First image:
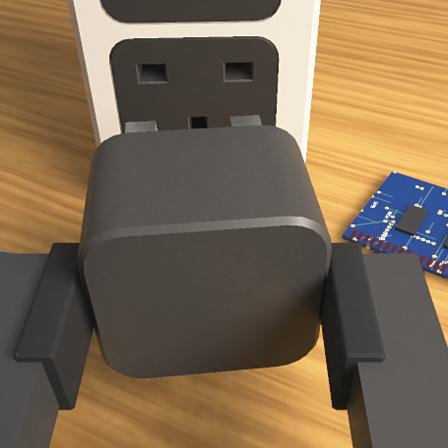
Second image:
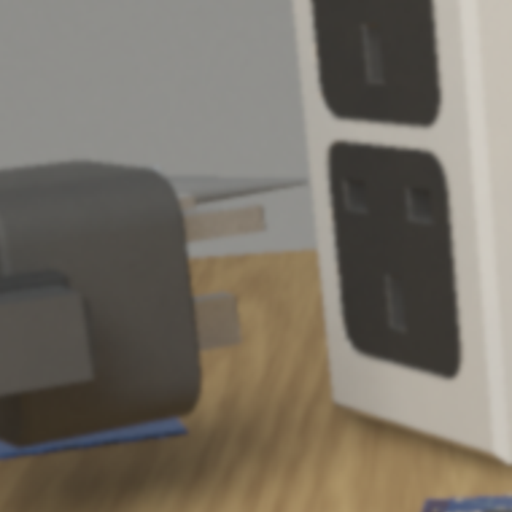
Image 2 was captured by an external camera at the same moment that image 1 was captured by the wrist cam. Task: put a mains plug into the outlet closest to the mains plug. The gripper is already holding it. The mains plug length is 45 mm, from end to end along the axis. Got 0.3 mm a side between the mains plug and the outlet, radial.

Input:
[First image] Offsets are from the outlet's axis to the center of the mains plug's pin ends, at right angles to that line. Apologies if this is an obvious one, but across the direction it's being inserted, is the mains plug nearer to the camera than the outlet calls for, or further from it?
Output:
nearer

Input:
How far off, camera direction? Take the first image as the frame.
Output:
1.9 mm too close to the camera.

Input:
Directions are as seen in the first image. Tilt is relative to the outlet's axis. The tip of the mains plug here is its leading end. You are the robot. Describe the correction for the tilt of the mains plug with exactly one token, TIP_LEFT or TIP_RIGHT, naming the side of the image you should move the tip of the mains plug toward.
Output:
TIP_RIGHT

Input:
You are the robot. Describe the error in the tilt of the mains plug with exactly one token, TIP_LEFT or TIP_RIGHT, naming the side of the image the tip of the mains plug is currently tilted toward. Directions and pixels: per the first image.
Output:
TIP_LEFT
